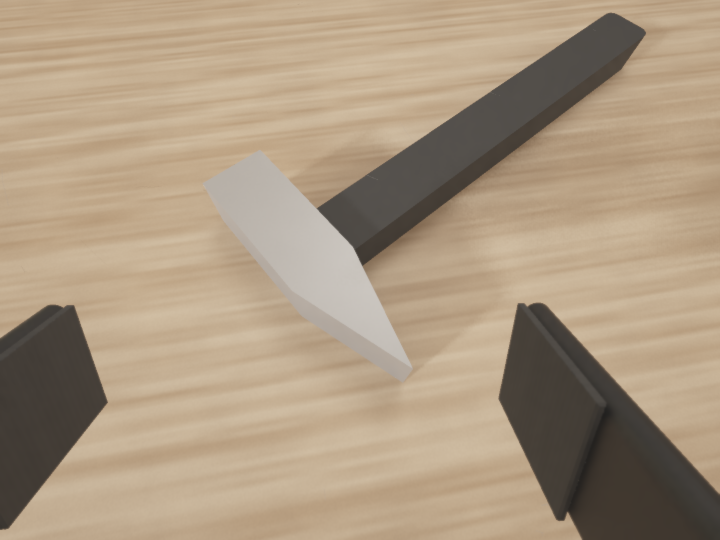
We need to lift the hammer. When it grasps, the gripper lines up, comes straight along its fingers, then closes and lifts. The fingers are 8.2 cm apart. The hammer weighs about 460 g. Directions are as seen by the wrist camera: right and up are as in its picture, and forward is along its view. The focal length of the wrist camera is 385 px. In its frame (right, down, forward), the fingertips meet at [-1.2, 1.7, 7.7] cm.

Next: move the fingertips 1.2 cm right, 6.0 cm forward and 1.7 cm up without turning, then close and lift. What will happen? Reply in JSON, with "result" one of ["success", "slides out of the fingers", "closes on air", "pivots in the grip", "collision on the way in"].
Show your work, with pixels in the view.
Open fingertips: [244, 268] and [476, 268]
Their height above the table: 2.0 cm
Way in: clear.
The fingers overlap it by 2.3 cm from their tips.
Width at the pads: 4.6 cm
Once gripped, the pads press on it about 10° from head-on.
Weight: about 460 g
Center of mass: [326, 235]
The pads can hold that.
Answer: {"result": "success"}

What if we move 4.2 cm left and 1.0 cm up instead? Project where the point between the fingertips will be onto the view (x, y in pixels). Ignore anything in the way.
[88, 306]

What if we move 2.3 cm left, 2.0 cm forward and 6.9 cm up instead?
[221, 63]
